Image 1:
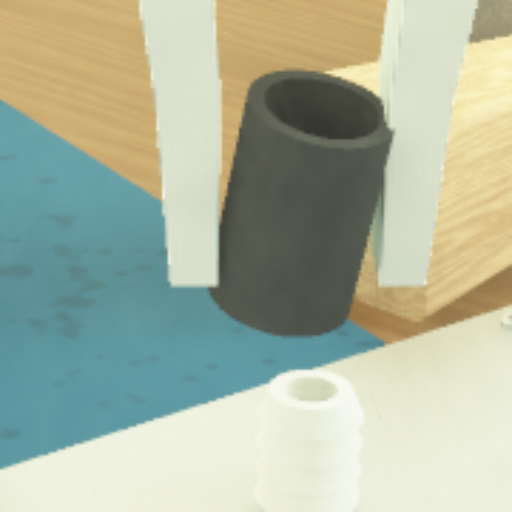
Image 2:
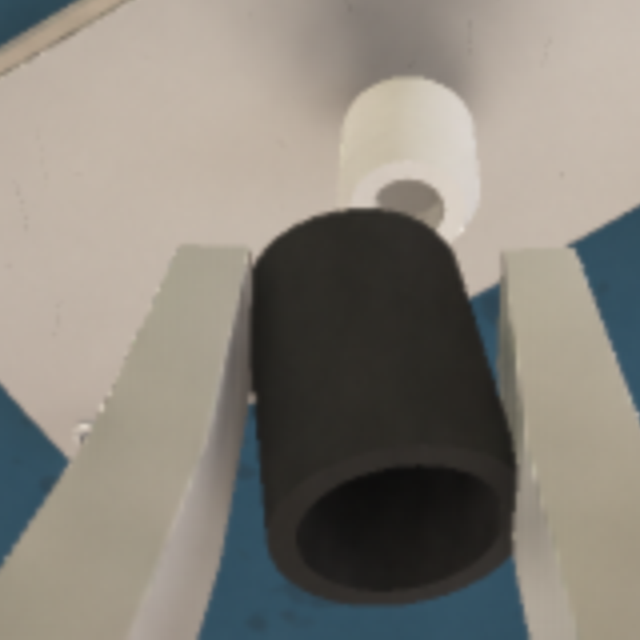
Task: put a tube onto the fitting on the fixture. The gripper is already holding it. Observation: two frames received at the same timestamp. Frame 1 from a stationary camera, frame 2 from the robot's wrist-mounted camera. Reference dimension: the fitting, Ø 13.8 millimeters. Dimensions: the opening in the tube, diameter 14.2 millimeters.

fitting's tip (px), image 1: [311, 389]
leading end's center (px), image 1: [278, 297]
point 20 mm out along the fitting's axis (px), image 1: [316, 247]
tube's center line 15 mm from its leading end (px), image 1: [302, 195]
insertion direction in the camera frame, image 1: [-0.08, 0.85, 0.52]
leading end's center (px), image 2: [353, 290]
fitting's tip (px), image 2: [407, 210]
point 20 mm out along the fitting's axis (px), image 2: [407, 331]
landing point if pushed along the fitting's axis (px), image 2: [359, 213]
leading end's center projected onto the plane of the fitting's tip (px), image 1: [276, 390]
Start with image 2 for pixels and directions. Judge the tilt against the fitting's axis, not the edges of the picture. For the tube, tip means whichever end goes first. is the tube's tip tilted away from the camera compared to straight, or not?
no
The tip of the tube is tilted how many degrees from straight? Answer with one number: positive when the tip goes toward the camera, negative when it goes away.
+6.4°
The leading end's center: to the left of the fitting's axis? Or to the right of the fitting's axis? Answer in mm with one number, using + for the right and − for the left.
-4.5
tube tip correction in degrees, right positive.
9.3
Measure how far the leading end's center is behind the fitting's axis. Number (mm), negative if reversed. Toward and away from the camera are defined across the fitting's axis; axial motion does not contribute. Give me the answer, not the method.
+0.5
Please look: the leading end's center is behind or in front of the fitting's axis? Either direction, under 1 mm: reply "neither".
neither
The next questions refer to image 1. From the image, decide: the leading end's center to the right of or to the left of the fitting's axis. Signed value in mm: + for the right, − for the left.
-4.5
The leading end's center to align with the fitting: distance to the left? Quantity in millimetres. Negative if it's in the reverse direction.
-4.5
